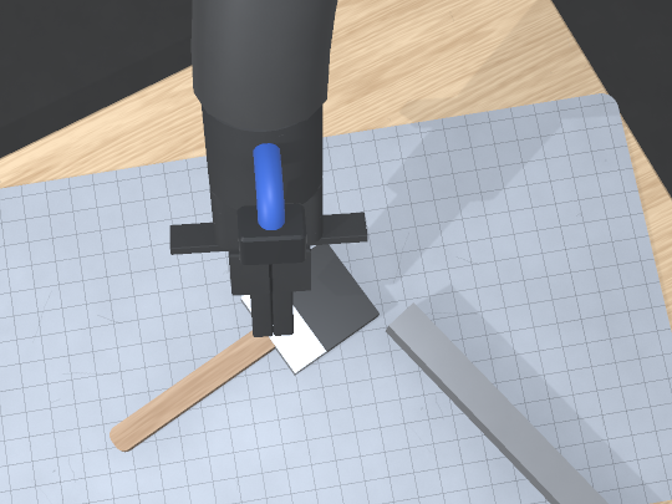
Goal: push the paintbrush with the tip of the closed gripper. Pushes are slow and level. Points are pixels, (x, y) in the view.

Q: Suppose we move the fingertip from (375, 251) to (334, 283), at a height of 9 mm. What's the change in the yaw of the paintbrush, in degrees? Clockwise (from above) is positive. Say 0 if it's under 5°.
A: 0
